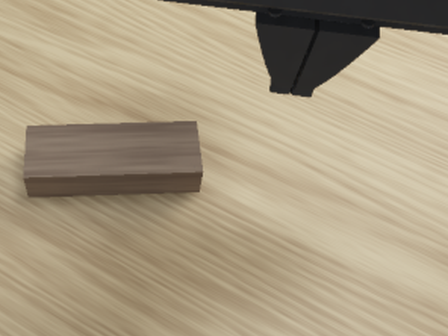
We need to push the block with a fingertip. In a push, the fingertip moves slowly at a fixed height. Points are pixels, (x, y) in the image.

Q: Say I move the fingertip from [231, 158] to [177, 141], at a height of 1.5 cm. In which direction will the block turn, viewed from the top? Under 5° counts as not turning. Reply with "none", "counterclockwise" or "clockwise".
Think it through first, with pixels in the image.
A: In the image, it goes mostly left.
The center of mass is at [113, 159]. Projected to the push's height, it's at [113, 153].
The push's line passes above the center of mass.
Pushing left, above the center of mass, turns it counterclockwise.
Answer: counterclockwise
